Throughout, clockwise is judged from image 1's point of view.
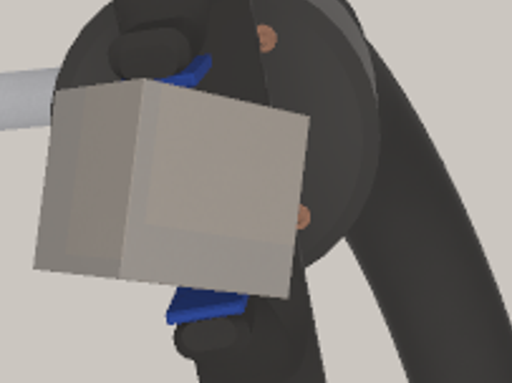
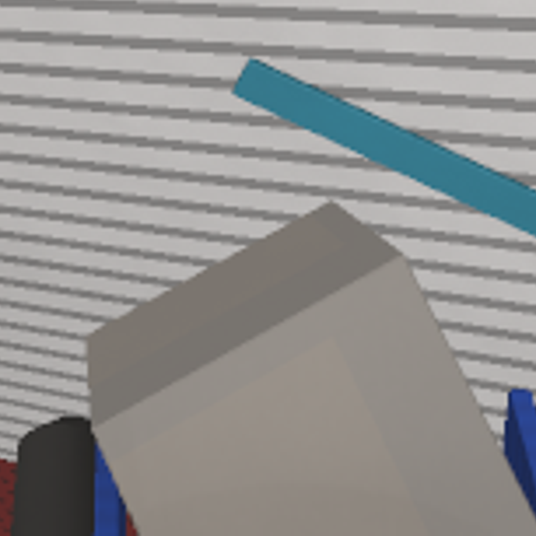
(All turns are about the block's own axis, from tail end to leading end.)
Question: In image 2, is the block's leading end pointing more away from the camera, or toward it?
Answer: away

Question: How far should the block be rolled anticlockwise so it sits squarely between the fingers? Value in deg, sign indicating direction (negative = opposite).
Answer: 24

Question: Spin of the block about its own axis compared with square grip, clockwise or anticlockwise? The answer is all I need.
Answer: clockwise
